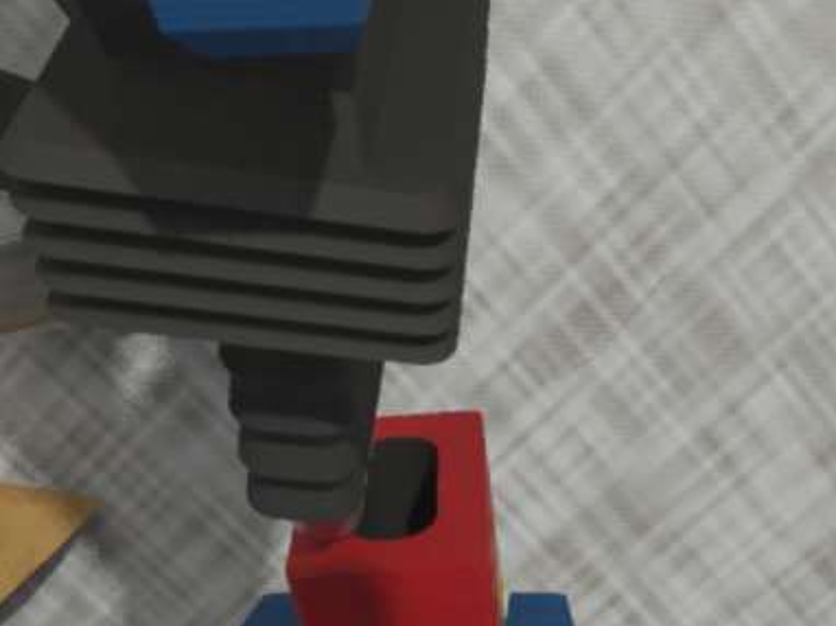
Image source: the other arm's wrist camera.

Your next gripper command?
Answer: Swing the held item's rear end 6° left and 16° to the far side, pivoting on its tip. Turn it 5° counterclockwise, as seen from its rear end. Shift the held item 5.3 mm right and 1.8 mm to the far side. Then push it straight in.
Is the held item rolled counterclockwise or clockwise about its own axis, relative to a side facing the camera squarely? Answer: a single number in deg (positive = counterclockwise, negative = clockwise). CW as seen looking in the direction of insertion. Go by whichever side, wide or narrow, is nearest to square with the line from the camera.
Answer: -11
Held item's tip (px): (333, 474)
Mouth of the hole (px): (393, 484)
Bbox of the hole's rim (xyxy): [344, 436, 438, 540]
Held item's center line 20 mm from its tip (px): (316, 293)
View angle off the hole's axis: 59°
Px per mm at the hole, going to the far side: 5.4
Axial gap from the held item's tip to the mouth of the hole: 3.3 mm
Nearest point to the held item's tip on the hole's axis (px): (387, 455)
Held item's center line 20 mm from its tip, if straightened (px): (283, 259)
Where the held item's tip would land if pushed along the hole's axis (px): (340, 504)
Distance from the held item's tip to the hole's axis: 5.6 mm
